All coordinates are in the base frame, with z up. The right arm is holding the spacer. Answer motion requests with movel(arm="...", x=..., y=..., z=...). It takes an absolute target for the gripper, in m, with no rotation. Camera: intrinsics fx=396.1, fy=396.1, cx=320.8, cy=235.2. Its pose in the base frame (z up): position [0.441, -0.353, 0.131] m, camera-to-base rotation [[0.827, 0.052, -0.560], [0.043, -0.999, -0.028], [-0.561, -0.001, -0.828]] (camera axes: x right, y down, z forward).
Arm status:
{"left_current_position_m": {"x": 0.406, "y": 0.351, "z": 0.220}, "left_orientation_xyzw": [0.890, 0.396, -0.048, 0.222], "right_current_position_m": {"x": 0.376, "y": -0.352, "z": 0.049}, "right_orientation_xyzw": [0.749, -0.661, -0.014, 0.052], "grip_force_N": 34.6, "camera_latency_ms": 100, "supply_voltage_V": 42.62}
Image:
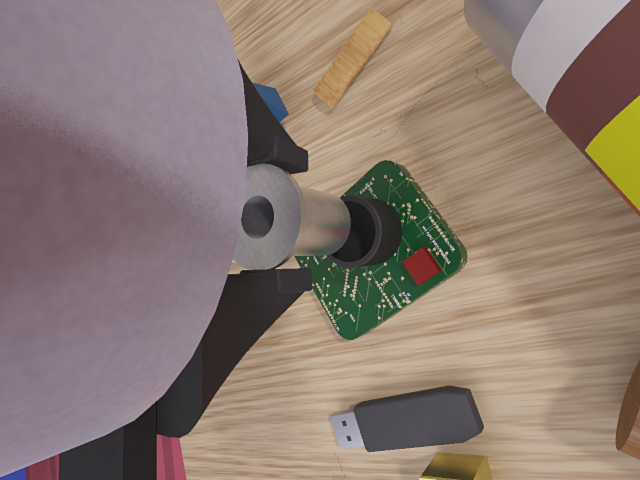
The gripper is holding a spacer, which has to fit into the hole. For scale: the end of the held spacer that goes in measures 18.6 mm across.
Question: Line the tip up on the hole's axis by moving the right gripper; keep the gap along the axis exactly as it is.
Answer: movel(arm="right", x=0.379, y=-0.354, z=0.049)

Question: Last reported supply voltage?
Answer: 42.62 V

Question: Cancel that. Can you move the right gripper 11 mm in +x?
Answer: movel(arm="right", x=0.387, y=-0.352, z=0.049)
